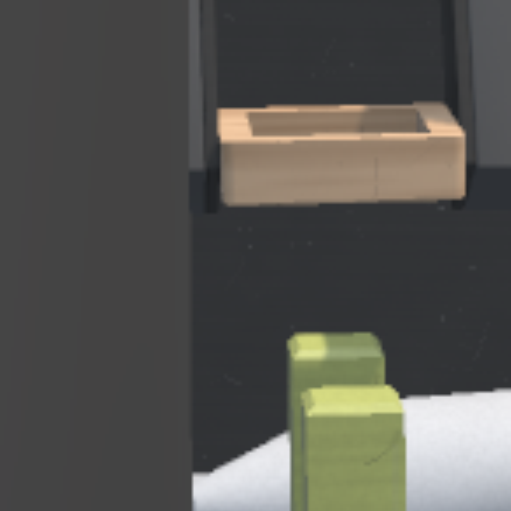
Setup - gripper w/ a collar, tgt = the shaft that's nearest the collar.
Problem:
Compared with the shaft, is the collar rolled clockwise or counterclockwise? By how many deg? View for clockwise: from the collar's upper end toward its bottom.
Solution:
0°

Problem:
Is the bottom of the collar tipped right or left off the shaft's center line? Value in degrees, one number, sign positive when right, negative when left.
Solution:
+1

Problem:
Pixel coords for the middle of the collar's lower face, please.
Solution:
(338, 184)

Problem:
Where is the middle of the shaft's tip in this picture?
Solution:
(335, 341)

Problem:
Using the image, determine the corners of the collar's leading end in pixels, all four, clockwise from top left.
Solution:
(216, 169), (445, 163), (467, 199), (223, 207)

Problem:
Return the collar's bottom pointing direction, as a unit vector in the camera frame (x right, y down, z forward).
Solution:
[0.00, 0.98, 0.22]

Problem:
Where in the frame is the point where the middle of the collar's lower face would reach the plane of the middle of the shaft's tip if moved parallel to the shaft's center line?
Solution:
(341, 341)

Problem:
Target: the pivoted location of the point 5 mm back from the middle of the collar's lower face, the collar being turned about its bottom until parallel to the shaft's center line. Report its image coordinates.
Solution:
(337, 137)

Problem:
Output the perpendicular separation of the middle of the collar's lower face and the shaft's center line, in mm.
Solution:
1
